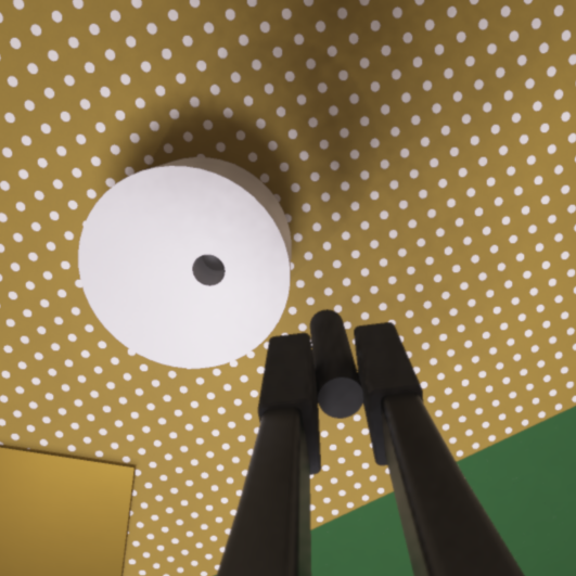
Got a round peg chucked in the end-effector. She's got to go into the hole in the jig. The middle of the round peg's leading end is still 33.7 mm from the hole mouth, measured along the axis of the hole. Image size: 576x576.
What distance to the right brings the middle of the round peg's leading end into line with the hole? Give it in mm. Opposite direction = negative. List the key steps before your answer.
Tip at [326, 325], hole at [208, 270]
Gap along the axis ≈ 33.7 mm
Pushed straight in, it lands at [322, 292]
Its miss has a component of 115.4 px to the right
Scale that way ≈ 2.83 px/mm
Offset = 115.4 / 2.83 = 40.8 mm
Final answer: -40.8
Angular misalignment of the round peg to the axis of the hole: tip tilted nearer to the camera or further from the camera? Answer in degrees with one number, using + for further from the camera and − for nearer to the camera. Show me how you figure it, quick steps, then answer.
Tip at [326, 325]
30 mm back along its center line: [334, 366]
If it were straight, that would be at [332, 367]
The difference has a component of 0.9 px nearer to the camera
At about 3.62 px/mm, that's 0.9 / 3.62 = 0.2 mm
Its back end leans asin(0.2 / 30) = 0° that way
Final answer: 0
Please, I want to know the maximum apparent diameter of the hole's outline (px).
34
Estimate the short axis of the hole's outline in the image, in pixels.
31
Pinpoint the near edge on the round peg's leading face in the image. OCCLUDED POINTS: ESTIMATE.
[330, 309]
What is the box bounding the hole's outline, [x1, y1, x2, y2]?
[192, 254, 225, 286]
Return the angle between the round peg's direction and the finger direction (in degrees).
2
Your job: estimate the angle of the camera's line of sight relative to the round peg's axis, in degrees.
21
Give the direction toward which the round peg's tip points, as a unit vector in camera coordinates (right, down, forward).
[-0.09, -0.38, 0.92]
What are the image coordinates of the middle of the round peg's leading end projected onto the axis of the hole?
[191, 299]
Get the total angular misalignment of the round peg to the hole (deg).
1
